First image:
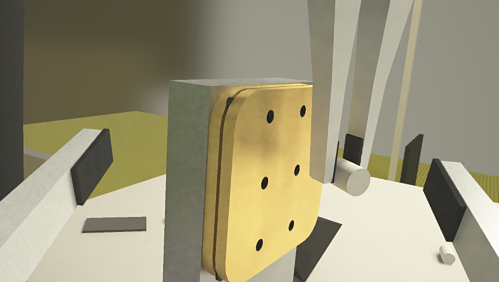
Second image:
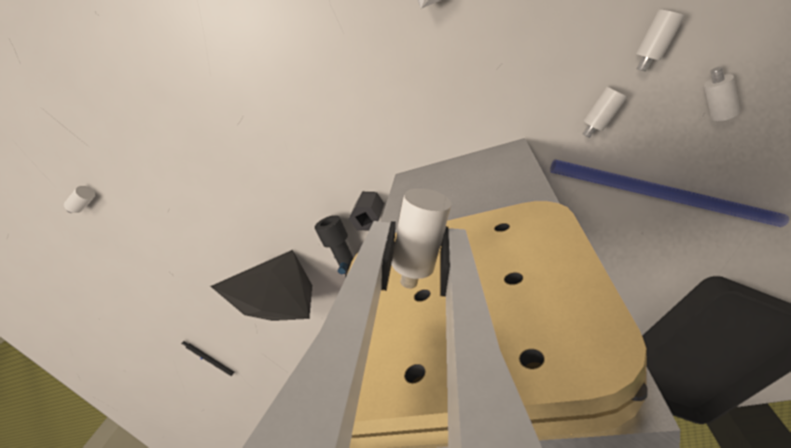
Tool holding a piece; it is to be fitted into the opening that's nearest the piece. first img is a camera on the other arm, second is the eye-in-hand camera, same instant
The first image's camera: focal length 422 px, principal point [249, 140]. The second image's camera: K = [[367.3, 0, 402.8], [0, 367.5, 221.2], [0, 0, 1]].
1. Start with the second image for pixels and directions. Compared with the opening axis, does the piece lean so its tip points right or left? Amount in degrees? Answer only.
Left, 28°
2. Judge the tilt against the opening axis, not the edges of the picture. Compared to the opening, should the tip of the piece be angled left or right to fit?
Right.
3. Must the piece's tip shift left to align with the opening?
No
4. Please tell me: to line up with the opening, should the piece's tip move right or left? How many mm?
Right, 2.5 mm
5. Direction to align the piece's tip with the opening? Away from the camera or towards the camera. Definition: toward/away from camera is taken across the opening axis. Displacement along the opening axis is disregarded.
Away
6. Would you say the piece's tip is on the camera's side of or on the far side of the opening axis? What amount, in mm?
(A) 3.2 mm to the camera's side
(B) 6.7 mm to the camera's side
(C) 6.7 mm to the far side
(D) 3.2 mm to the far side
B
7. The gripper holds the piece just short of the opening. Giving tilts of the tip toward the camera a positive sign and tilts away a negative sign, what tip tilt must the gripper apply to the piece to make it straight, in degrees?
+8°
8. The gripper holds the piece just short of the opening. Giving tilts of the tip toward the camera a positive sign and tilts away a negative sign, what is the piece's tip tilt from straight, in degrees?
-8°
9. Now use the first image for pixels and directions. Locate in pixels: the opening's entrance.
[297, 170]
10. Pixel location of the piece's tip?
[319, 161]
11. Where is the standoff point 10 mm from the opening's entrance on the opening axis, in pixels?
[314, 174]
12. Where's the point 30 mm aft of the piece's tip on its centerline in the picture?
[358, 182]
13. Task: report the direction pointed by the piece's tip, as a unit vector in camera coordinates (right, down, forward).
[-0.44, -0.26, 0.86]
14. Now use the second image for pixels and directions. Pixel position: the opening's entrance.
[422, 295]
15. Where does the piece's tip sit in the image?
[408, 283]
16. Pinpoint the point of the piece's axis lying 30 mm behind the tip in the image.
[427, 199]
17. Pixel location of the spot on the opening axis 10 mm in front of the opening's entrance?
[413, 273]
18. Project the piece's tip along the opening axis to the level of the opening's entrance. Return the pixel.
[420, 310]
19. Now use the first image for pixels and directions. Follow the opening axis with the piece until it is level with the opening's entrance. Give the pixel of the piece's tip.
[298, 157]
